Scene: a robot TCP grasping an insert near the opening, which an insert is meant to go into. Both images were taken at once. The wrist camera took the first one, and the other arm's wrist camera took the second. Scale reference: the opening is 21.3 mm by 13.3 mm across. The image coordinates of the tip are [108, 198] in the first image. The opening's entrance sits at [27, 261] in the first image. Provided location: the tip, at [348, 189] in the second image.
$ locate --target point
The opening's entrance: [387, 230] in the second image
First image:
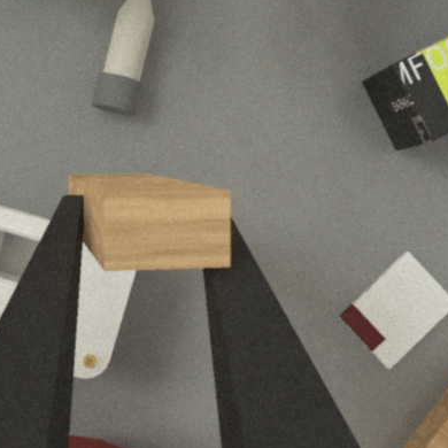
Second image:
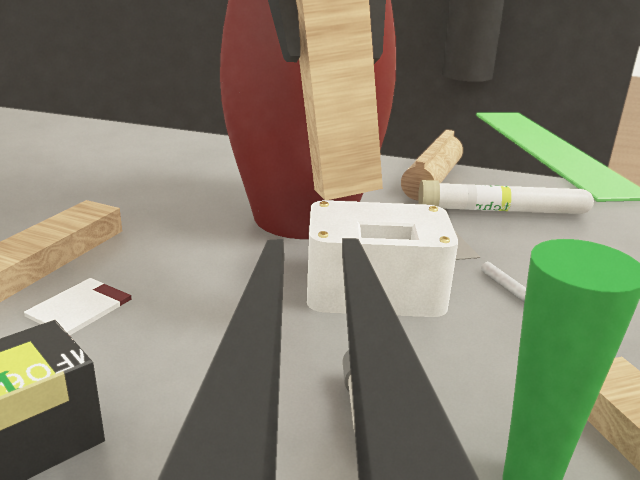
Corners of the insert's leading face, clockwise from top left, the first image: [68, 174], [148, 173], [148, 221], [69, 223]
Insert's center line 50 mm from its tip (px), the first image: [140, 215]
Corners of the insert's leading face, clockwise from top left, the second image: [314, 190], [369, 178], [382, 188], [325, 200]
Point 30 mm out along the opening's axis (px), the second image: [394, 158]
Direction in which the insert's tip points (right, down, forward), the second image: [0.11, 0.91, 0.39]
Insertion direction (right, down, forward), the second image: [-0.04, 0.89, 0.45]
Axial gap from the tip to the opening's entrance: 26 mm
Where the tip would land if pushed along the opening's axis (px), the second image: [343, 256]
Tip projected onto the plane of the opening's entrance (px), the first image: [109, 201]
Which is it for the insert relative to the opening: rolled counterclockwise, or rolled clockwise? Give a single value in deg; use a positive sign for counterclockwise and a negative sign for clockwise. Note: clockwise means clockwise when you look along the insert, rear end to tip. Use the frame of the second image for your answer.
+17
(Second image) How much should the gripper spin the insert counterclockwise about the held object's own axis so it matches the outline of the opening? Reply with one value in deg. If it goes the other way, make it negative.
-17
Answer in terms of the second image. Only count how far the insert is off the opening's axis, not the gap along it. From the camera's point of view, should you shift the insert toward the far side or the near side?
The far side
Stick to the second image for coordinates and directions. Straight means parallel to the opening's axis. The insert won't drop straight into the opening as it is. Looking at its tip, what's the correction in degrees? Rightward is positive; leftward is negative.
-9°
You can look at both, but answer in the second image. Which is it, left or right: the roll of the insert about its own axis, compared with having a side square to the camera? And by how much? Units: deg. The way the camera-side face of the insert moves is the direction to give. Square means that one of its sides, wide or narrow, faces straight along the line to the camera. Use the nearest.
Right, 17°
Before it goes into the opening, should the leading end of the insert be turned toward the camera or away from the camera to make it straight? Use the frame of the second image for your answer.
away
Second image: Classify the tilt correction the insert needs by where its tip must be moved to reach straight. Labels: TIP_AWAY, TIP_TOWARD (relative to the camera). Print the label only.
TIP_AWAY
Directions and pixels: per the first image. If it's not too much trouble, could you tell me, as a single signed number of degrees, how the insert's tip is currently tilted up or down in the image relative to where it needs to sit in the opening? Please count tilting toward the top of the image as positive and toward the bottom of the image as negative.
+5°
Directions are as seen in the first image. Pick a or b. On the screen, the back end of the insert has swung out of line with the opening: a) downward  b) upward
a
